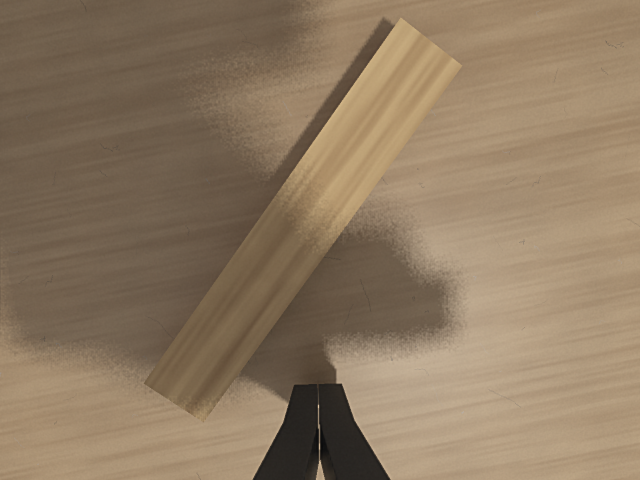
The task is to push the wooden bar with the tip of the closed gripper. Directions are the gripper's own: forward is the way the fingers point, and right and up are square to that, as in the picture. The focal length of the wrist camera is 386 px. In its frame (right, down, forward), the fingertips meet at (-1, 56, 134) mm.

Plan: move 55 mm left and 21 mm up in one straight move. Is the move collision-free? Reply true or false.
false

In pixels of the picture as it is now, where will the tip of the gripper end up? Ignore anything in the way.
(155, 347)

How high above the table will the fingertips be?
6 mm

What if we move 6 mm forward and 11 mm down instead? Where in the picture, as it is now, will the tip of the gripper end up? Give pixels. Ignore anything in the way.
(318, 422)

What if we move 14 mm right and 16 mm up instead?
(357, 356)
